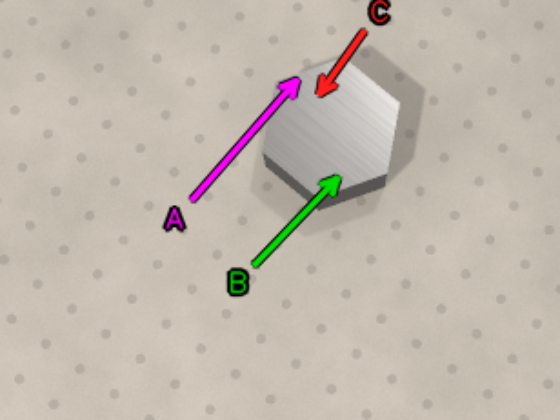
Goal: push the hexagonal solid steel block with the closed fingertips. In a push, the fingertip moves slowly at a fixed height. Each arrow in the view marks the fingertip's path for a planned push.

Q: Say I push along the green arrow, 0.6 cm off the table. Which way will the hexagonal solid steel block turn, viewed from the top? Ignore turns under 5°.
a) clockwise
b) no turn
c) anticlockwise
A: c
